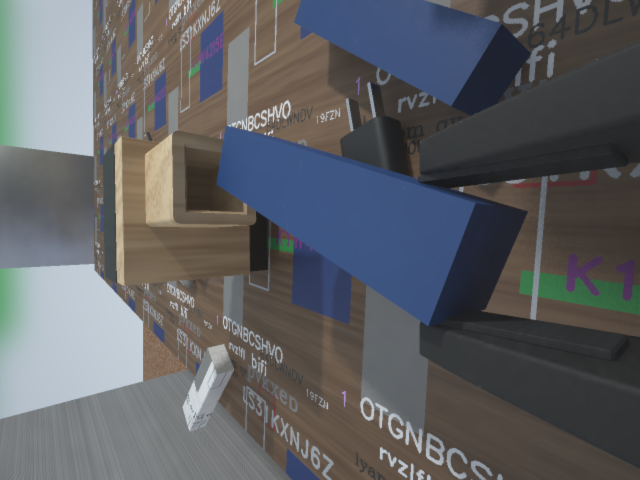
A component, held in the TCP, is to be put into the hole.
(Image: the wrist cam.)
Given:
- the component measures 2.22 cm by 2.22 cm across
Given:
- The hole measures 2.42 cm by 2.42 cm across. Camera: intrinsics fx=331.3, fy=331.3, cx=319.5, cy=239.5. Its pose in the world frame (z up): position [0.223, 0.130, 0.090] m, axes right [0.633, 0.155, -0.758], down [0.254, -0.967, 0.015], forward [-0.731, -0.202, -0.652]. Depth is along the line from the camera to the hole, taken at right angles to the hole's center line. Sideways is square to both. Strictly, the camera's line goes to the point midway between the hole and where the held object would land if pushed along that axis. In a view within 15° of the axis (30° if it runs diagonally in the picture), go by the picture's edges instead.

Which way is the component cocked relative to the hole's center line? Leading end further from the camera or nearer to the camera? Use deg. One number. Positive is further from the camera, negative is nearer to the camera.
10
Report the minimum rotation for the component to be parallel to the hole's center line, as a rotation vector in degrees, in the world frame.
[0, 1, 22]
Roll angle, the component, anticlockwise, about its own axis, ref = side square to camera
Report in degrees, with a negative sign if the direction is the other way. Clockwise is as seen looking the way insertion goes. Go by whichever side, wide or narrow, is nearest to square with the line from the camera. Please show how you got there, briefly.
Across its leading end, its midline runs from [242, 187] to [252, 131]
Square to the camera, that would run from [237, 185] to [258, 133]
So it's rolled about 13° anticlockwise
Final answer: 13
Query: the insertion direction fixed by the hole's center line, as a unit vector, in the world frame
[-0.97, -0.25, 0.00]
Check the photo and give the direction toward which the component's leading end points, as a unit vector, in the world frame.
[-0.99, 0.12, -0.02]
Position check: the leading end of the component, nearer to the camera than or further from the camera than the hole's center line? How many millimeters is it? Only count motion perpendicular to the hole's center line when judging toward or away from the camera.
further, 10.2 mm
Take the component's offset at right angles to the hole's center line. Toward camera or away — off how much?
10.2 mm away from the camera.
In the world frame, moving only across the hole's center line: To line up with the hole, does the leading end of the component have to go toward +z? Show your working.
Move toward the bottom of the picture ≈ 3.9 mm, along [0.23, -0.88, -0.41]
Move further from the camera ≈ -10.2 mm, along [-0.10, 0.39, -0.91]
z: 3.9 × -0.41 + -10.2 × -0.91 = 7.7 mm
Final answer: yes
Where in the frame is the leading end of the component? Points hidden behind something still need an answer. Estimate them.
[247, 160]
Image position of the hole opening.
[217, 181]
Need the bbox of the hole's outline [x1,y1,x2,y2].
[187, 146, 244, 212]
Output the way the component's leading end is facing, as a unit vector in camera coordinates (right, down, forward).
[-0.59, -0.37, 0.71]
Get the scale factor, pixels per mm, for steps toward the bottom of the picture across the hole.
2.5
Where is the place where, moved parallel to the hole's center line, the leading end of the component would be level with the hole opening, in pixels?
[235, 164]
